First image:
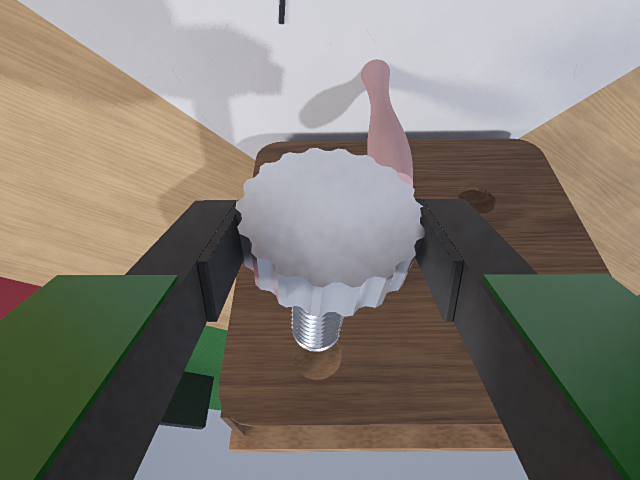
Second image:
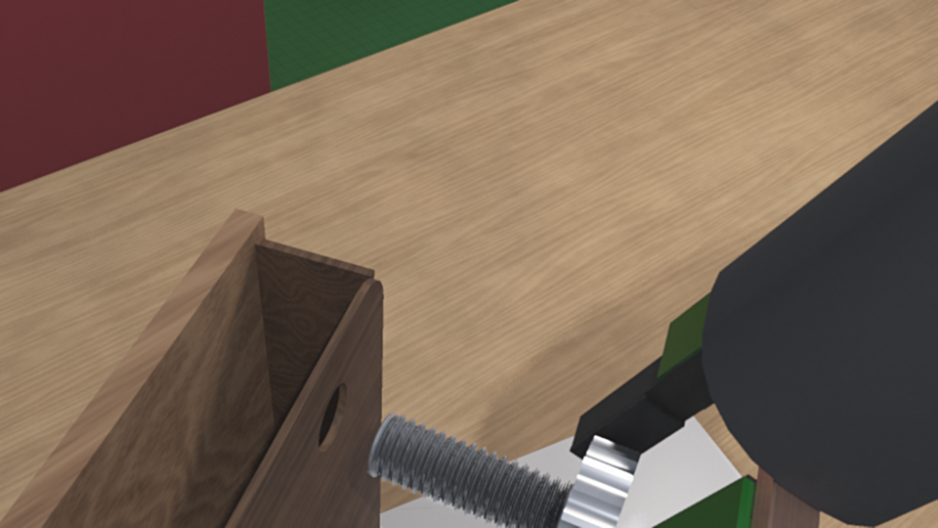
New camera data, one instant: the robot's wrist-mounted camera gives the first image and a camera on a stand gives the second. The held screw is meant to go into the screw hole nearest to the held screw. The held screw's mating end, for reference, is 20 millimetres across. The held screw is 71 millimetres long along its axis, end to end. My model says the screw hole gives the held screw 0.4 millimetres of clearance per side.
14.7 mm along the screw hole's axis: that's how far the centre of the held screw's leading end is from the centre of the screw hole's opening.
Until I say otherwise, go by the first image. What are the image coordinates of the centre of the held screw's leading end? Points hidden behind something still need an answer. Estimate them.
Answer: [316, 329]
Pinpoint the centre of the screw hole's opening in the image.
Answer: [317, 355]
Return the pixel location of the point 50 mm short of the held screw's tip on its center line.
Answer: [325, 255]
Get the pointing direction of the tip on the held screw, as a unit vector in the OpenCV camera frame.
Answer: [-0.07, 0.61, 0.79]
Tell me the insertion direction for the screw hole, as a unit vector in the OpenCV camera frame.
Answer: [0.01, 0.60, 0.80]
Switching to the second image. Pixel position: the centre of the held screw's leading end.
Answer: [380, 442]
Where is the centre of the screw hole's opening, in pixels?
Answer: [333, 417]
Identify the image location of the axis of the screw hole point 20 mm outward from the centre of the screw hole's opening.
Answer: [398, 437]
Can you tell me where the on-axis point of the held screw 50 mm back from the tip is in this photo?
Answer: [542, 507]
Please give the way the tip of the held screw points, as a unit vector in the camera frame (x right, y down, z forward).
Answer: [-0.92, -0.33, 0.22]
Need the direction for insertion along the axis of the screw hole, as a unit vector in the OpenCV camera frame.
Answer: [-0.95, -0.26, 0.17]
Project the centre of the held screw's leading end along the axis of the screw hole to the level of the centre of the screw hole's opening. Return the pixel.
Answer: [333, 427]
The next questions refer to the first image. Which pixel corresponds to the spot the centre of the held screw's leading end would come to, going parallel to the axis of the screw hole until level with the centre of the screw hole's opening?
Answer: [317, 343]
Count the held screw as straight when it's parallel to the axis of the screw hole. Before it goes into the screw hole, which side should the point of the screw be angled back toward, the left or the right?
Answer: It should be angled back toward the right.
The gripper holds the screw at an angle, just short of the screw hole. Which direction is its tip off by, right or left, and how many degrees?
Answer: Left, 5 degrees
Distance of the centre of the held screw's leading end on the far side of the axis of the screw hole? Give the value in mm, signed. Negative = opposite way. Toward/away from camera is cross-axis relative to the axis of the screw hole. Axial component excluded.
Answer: +5.2
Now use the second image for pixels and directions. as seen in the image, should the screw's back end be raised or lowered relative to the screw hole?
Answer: it should be raised.
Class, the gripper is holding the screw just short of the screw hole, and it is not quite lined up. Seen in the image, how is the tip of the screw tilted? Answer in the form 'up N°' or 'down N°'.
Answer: up 5°
